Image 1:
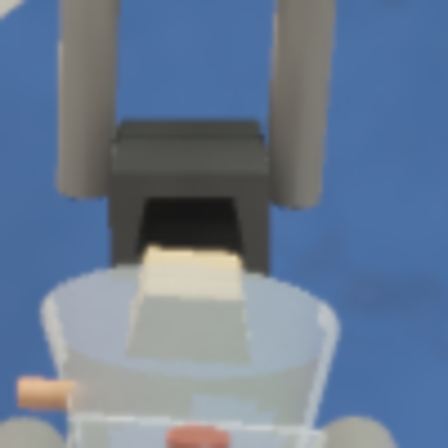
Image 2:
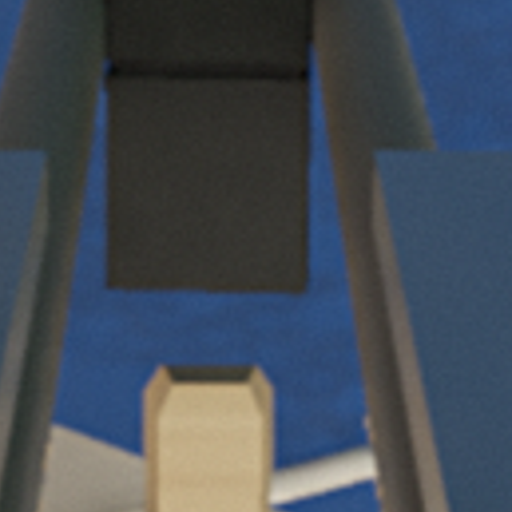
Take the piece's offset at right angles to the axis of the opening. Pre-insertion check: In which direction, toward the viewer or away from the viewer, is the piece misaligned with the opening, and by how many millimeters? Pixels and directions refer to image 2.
Away from the viewer, 2.7 mm
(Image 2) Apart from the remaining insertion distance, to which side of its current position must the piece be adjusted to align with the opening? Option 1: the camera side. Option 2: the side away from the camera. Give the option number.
1
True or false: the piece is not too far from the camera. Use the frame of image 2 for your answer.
False
